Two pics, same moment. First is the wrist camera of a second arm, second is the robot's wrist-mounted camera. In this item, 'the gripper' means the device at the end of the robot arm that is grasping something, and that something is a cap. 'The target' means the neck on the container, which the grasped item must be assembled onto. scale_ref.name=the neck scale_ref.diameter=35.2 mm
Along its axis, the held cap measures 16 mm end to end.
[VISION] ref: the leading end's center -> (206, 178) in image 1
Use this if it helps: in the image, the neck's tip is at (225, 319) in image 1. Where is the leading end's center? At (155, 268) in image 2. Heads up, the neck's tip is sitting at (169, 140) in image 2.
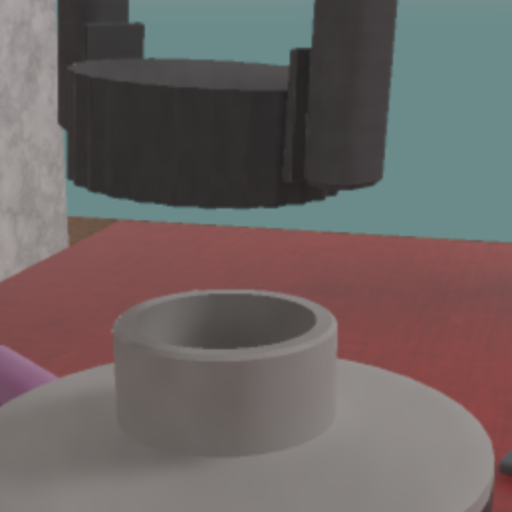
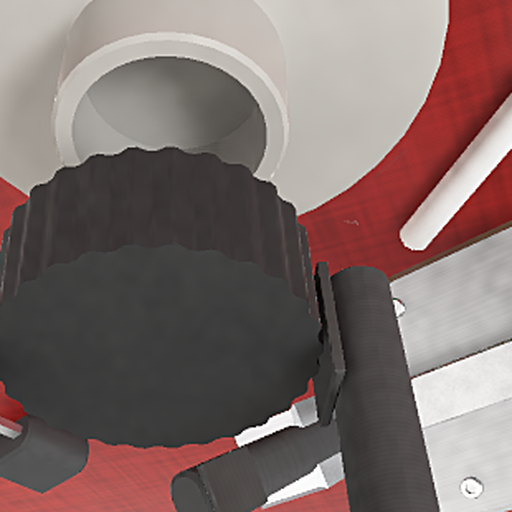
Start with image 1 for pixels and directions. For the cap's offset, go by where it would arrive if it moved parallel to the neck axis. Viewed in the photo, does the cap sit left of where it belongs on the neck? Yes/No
Yes
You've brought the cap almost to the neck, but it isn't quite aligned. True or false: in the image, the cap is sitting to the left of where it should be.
True
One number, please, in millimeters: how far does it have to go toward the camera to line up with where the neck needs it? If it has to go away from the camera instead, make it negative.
-1.4 mm
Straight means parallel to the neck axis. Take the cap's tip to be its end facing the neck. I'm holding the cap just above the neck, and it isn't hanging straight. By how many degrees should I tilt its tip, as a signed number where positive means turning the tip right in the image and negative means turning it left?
3°
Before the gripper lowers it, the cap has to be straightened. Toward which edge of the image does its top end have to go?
Left
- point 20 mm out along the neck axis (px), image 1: (223, 193)
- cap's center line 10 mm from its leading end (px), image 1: (208, 111)
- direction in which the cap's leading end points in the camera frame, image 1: [-0.05, 0.96, 0.28]
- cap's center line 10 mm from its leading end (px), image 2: (155, 325)
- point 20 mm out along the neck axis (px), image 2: (162, 239)
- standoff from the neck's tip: 22.7 mm
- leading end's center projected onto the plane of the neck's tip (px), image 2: (163, 154)
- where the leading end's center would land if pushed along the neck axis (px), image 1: (209, 322)
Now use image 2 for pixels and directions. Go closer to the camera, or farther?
Closer.
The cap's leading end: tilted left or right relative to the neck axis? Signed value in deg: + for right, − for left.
-3
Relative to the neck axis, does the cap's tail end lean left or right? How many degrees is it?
right, 3°
